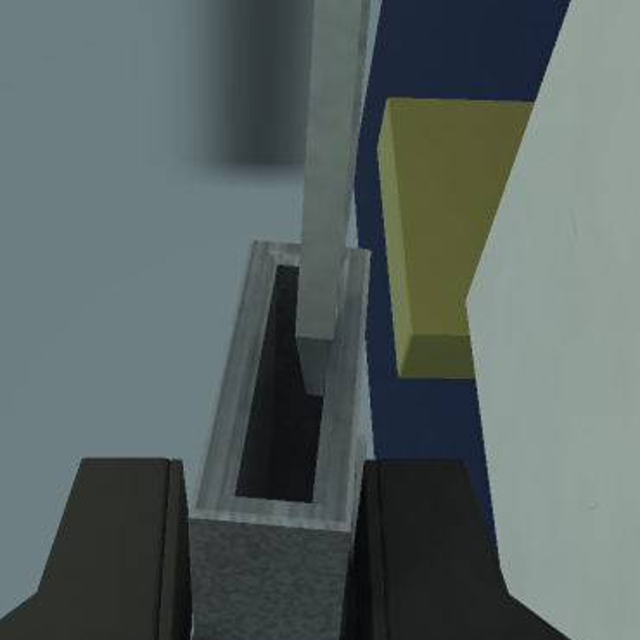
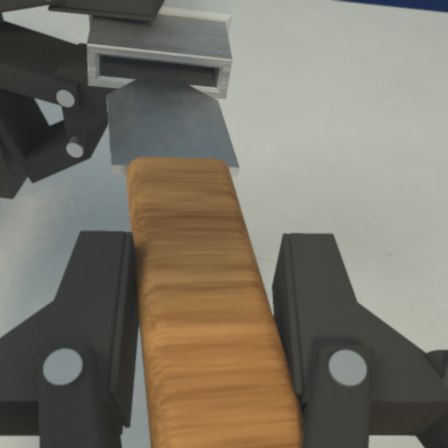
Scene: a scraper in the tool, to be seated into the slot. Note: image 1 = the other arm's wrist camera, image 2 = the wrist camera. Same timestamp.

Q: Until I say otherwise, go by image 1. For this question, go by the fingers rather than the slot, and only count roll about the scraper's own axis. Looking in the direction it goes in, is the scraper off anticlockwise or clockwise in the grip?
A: clockwise
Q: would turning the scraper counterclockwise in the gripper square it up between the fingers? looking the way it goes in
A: yes
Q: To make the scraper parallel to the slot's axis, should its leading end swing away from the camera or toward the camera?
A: away
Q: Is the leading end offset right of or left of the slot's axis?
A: right
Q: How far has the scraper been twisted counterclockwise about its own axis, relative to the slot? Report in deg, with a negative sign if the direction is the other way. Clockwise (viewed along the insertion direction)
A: -1
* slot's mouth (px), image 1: (292, 360)
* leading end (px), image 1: (320, 353)
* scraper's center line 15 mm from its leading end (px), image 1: (337, 138)
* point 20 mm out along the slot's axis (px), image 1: (305, 75)
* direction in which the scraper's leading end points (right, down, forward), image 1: [-0.04, 0.77, 0.64]
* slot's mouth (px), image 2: (159, 73)
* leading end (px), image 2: (159, 83)
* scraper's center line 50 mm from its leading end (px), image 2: (189, 237)
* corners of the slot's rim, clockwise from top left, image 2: (98, 56), (219, 69), (217, 89), (99, 77)
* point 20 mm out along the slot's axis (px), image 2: (159, 122)
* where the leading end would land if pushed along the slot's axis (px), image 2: (159, 81)
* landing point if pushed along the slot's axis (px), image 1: (320, 361)
